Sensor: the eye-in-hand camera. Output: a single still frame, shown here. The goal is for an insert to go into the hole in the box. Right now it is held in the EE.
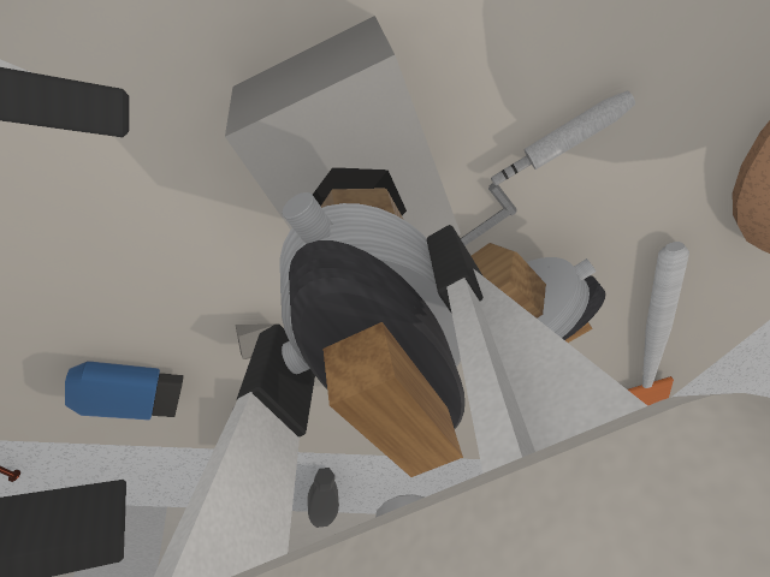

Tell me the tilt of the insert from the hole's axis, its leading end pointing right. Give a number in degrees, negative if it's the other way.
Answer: -1
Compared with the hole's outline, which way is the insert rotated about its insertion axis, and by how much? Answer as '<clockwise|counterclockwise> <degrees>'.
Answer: counterclockwise 3
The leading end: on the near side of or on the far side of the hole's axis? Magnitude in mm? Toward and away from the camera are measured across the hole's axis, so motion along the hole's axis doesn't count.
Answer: 2.1 mm to the near side
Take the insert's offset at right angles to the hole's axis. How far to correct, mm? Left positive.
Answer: -0.6 mm
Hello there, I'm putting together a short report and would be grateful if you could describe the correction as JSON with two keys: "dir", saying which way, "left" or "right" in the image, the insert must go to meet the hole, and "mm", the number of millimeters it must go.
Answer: {"dir": "right", "mm": 0.6}
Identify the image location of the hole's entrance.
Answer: (355, 209)
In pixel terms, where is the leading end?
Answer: (356, 225)
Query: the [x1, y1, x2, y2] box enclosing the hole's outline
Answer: [305, 167, 404, 245]
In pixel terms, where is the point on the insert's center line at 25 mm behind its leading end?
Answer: (371, 292)
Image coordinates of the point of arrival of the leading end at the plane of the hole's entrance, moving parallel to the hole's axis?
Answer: (352, 203)
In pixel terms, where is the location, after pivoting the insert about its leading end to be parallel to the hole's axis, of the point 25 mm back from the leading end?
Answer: (370, 292)
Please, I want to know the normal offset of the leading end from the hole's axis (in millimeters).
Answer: 2.2
